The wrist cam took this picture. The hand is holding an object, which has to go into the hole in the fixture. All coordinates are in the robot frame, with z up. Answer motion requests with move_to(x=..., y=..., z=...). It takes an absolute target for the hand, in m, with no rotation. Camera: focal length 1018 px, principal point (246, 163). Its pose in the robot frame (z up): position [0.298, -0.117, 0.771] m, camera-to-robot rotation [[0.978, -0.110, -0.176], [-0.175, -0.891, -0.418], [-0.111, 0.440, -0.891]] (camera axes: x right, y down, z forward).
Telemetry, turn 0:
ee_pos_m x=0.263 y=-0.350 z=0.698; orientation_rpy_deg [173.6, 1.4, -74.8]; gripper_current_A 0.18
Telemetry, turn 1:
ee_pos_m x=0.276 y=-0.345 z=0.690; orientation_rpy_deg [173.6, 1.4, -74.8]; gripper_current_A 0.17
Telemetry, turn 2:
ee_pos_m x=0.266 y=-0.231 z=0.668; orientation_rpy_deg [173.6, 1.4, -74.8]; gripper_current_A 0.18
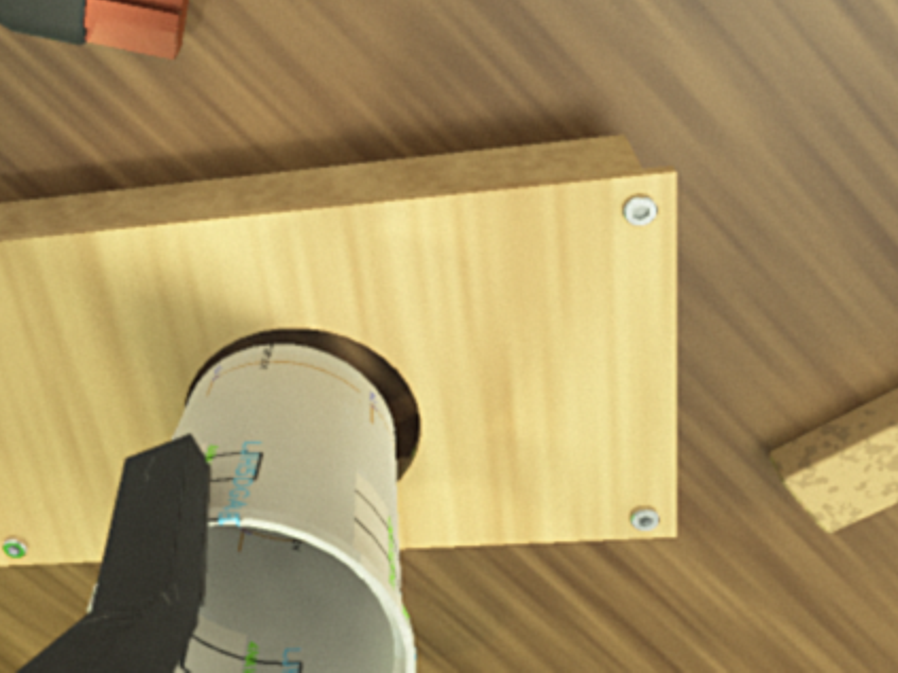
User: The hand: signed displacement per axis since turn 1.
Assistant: x=-0.010 y=0.114 z=-0.022
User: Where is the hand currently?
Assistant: x=0.266 y=-0.231 z=0.668
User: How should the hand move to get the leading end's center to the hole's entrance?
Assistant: move_to(x=0.268, y=-0.233, z=0.663)
